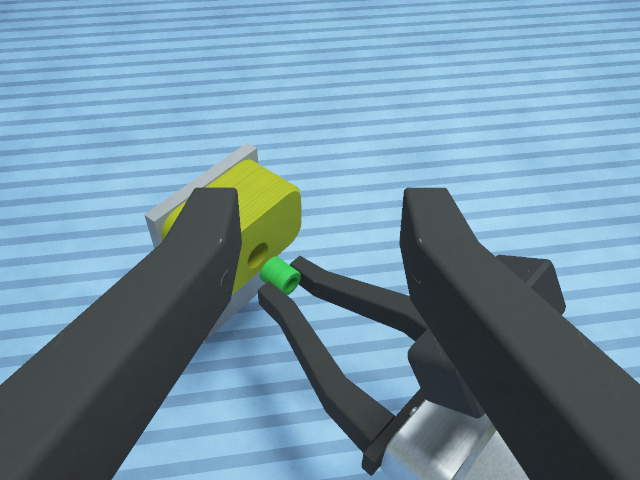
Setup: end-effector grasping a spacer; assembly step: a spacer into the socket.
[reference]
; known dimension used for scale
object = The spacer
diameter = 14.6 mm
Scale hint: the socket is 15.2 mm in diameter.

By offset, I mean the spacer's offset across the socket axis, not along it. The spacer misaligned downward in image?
Yes
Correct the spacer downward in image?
No
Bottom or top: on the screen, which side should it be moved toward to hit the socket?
top
